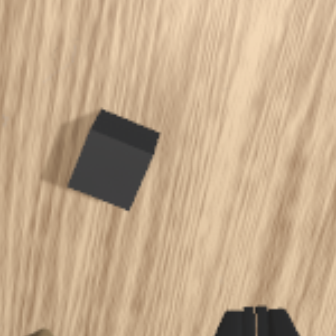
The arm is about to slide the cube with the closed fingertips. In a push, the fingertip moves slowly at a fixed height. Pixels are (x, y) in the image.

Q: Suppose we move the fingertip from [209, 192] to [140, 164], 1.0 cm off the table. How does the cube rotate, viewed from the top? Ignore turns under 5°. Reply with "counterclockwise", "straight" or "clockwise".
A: straight
